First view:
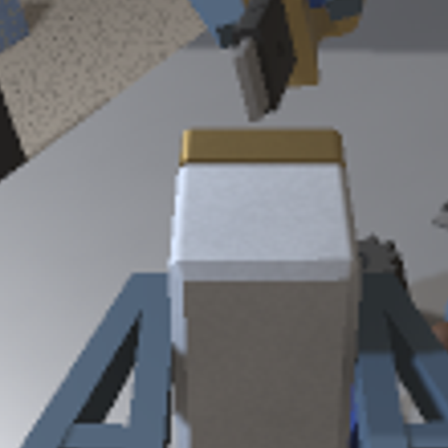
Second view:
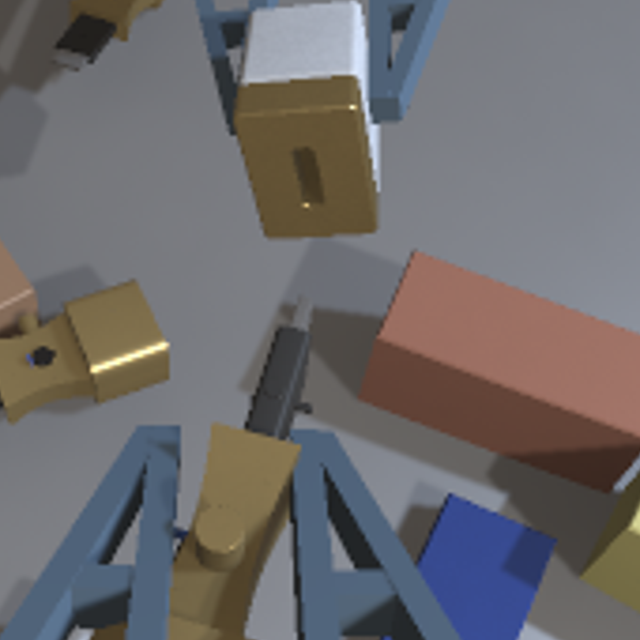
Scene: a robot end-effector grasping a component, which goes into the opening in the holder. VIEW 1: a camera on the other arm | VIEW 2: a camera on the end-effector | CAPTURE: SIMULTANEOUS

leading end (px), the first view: [247, 89]
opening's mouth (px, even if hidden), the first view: [260, 225]
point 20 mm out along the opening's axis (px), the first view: [258, 136]
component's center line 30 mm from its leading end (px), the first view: [285, 5]
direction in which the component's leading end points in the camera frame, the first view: [-0.20, 0.36, -0.91]
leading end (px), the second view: [303, 319]
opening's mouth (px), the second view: [308, 178]
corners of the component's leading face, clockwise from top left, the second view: [299, 295], [313, 298], [307, 341], [294, 338]
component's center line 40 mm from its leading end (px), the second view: [201, 629]
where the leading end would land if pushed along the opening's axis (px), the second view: [315, 162]
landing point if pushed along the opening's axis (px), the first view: [247, 203]
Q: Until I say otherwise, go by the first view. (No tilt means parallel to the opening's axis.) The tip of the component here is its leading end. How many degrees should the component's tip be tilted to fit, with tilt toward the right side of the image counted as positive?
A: 11°
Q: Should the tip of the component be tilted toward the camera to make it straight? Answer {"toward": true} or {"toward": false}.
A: {"toward": false}
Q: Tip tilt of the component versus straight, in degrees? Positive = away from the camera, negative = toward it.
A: -2°
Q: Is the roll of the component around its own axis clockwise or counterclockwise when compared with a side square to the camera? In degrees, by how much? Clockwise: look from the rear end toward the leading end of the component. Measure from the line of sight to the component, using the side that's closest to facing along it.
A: clockwise, 35°
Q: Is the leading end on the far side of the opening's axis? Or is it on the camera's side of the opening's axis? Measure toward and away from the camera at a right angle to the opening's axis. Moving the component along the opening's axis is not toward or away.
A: camera's side
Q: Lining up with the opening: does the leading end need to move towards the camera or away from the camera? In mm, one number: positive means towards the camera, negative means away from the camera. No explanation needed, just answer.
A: -3
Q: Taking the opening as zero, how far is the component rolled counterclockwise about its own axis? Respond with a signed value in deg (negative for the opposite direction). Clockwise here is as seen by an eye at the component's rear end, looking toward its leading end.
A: -14
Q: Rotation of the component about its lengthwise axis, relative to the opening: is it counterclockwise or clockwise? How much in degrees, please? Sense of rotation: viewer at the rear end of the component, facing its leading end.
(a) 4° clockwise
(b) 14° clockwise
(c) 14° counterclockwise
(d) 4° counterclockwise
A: b
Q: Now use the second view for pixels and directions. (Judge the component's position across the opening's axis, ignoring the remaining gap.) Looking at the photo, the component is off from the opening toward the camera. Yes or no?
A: Yes
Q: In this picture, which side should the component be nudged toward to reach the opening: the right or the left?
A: It should be nudged toward the left.
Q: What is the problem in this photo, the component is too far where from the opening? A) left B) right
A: B
